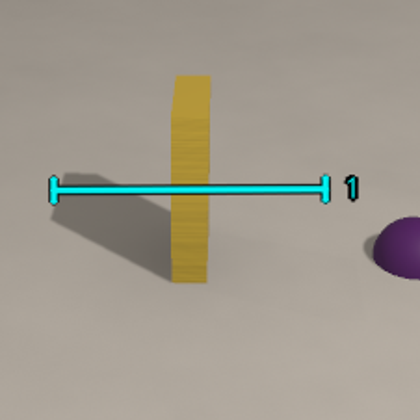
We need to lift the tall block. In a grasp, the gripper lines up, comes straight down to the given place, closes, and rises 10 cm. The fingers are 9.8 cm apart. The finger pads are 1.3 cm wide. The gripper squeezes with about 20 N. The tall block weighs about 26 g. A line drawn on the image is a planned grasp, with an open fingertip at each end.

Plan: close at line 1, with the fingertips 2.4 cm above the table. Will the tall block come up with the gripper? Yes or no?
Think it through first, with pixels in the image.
Open fingertips: (53, 190) and (325, 189)
Way in: clear.
The fingers overlap it by 3.9 cm from their tips.
Width at the pads: 1.2 cm
Once gripped, the pads press on it head-on.
Weight: about 26 g
Center of mass: (191, 178), 0.5 cm horizontally from the middle of where it's gripped
The pads can hold that.
Answer: Yes
